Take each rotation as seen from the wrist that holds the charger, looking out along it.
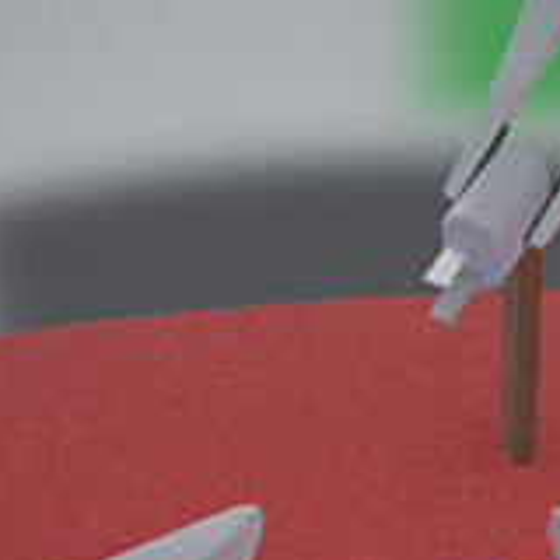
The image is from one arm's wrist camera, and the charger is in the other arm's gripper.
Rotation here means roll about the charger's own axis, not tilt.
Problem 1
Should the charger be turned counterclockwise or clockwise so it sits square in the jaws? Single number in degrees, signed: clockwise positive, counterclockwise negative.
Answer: -18.7
